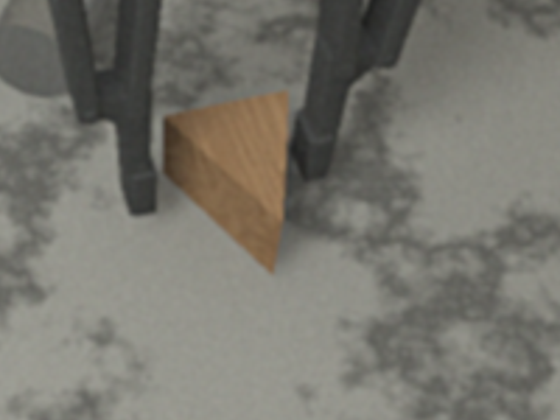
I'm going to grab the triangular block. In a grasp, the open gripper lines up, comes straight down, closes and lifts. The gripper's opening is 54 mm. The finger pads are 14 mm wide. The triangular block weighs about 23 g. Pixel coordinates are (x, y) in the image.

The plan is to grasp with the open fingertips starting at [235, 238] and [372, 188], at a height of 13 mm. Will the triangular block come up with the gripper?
Yes
